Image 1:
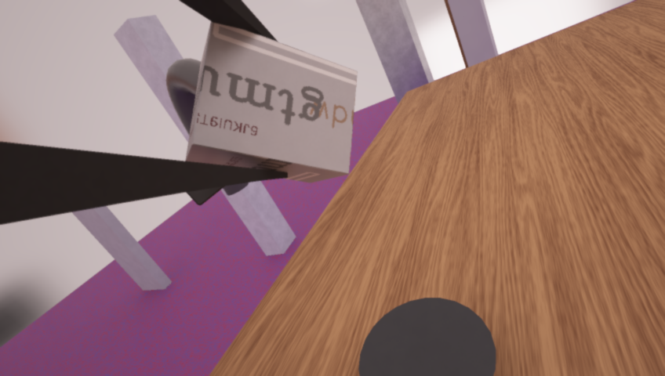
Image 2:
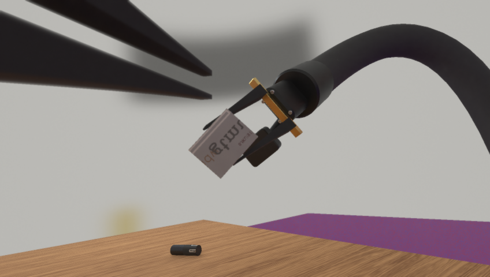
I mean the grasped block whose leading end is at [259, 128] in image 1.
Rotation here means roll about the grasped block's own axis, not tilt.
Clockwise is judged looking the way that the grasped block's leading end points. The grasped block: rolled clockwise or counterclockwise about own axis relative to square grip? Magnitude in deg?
8° clockwise

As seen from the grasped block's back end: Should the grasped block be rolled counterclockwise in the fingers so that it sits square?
yes
